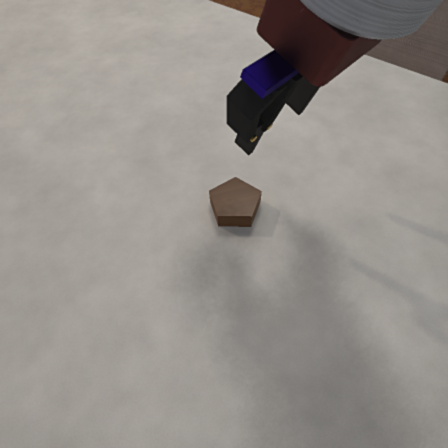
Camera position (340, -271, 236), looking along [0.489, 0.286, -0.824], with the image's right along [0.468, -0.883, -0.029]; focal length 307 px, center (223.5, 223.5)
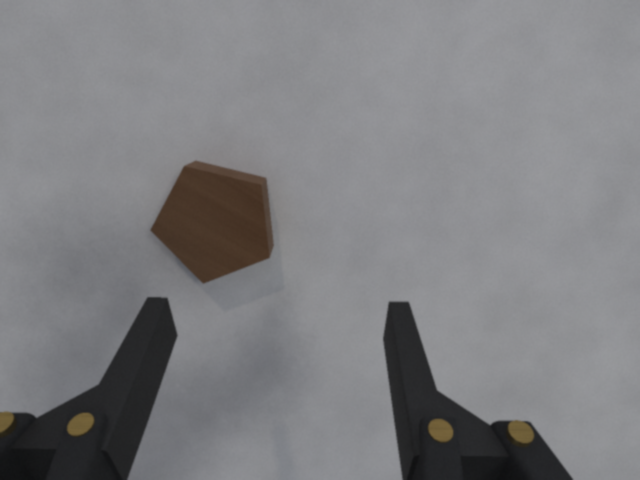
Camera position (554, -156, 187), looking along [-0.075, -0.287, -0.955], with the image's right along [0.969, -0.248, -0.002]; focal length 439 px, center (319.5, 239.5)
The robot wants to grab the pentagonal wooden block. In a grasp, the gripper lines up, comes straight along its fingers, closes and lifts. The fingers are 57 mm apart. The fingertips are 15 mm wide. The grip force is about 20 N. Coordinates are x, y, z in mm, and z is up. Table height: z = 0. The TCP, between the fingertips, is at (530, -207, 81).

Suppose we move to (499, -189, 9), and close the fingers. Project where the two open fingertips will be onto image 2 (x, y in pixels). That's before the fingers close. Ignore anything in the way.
(145, 217) and (282, 220)

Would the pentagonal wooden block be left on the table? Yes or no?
No

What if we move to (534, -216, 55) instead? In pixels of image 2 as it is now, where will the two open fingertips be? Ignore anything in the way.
(219, 303) and (393, 306)

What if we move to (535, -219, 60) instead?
(222, 317) and (400, 320)

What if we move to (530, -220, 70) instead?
(200, 338) and (389, 341)

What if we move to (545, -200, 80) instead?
(221, 281) and (438, 284)

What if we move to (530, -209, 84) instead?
(173, 332) and (389, 336)

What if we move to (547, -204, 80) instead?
(233, 294) and (448, 298)

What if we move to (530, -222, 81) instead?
(191, 365) and (396, 368)
